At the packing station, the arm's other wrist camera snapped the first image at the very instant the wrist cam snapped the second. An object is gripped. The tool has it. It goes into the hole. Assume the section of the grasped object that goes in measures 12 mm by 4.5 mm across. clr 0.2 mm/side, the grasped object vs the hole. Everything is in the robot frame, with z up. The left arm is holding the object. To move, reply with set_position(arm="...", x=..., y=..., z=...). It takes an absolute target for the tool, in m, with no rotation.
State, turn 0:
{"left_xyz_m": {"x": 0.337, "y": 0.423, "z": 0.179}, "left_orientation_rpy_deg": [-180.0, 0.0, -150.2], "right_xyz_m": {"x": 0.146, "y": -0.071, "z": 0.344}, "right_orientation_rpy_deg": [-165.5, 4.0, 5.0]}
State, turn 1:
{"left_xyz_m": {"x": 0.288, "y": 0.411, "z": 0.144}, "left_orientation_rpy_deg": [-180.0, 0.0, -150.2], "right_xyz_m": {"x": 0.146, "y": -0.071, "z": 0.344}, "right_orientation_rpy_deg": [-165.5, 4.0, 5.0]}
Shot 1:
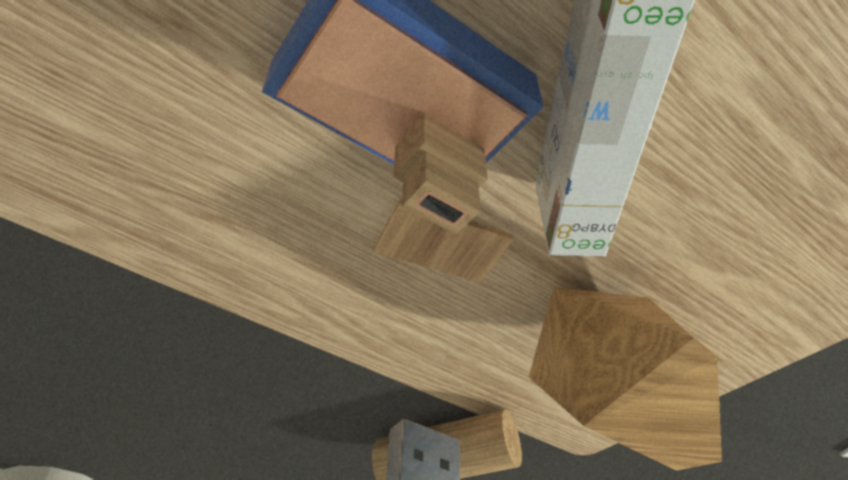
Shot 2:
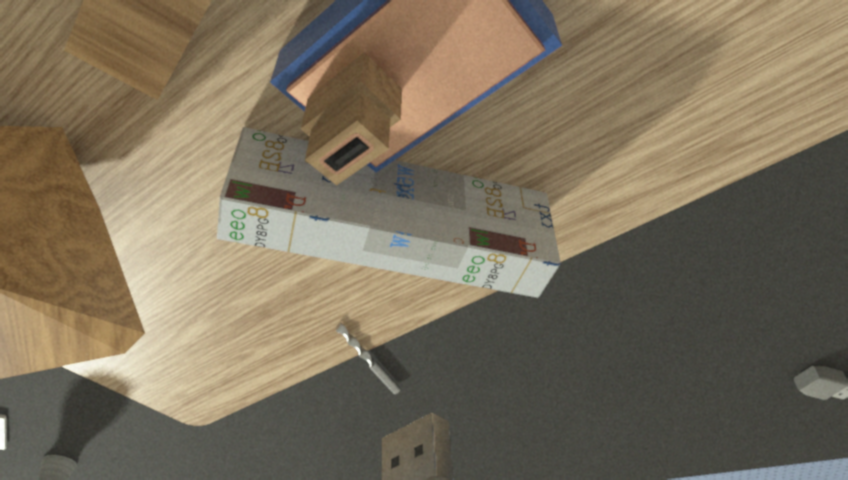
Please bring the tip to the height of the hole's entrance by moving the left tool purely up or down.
set_position(arm="left", x=0.288, y=0.411, z=0.068)
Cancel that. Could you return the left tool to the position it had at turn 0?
set_position(arm="left", x=0.337, y=0.423, z=0.179)
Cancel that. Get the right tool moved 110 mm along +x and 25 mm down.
set_position(arm="right", x=0.256, y=-0.071, z=0.319)
